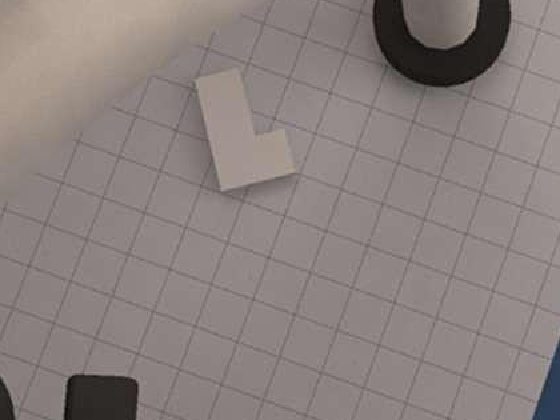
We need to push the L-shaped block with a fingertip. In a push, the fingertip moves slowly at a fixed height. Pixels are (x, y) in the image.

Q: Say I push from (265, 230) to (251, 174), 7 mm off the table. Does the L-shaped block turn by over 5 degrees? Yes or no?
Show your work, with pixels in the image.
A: In the image, it goes mostly up.
The center of mass is at (240, 135).
The push's line passes through the center of mass.
Pushing up, through the center of mass, slides it with almost no turn.
Answer: No
